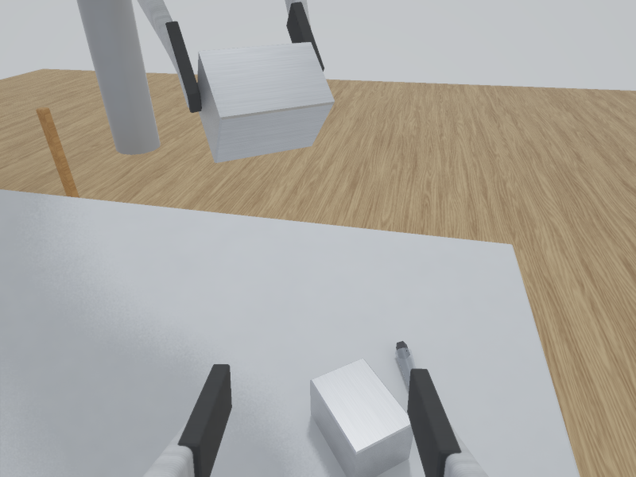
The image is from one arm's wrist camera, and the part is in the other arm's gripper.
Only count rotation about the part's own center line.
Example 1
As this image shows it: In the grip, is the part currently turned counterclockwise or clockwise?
Clockwise
